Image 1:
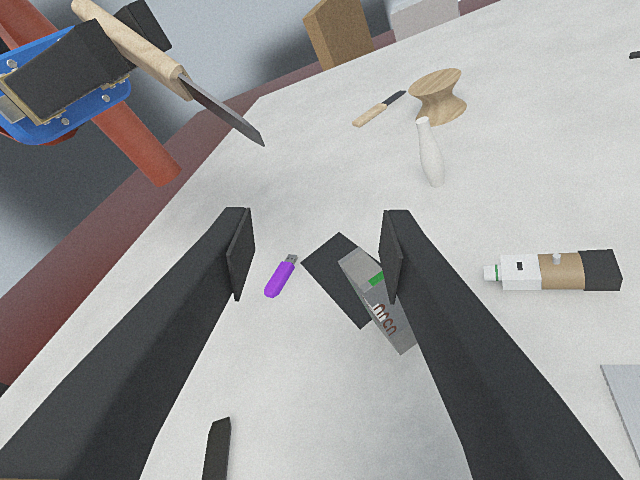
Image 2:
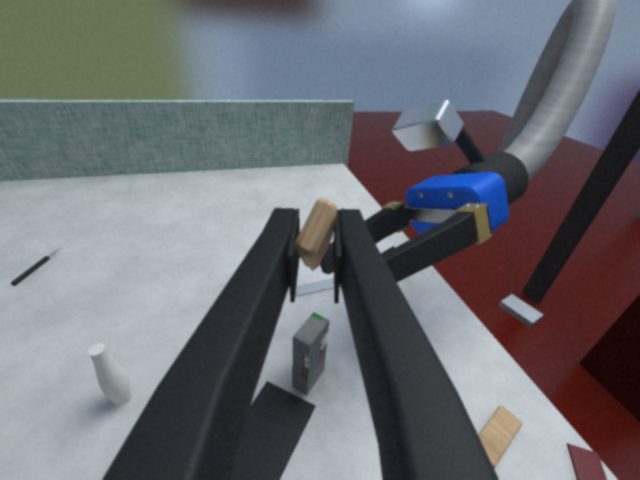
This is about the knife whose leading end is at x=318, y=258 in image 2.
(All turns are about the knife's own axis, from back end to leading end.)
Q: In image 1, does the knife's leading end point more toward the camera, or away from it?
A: toward
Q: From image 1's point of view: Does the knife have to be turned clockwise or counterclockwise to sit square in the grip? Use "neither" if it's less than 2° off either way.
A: clockwise
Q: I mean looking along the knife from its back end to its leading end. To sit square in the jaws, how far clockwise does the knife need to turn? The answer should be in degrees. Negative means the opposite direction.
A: -24.4
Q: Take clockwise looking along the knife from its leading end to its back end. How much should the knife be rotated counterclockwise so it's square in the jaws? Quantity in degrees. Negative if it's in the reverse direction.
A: -24.4
